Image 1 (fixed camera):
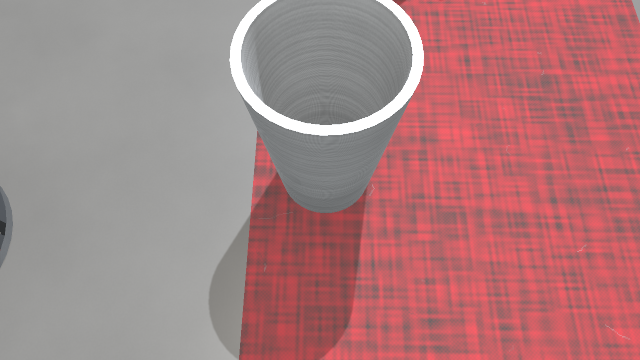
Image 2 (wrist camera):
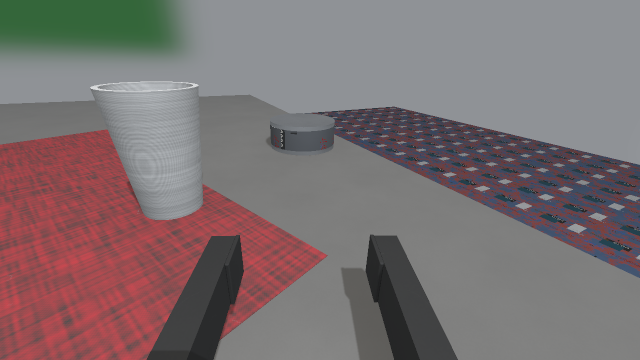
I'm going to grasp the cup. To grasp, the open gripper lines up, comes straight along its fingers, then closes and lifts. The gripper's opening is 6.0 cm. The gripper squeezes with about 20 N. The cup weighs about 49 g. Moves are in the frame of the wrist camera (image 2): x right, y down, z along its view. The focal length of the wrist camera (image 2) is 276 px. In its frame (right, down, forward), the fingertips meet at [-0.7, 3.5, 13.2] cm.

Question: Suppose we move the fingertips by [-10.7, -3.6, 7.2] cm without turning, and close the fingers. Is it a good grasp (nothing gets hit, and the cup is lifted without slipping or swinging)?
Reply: Yes
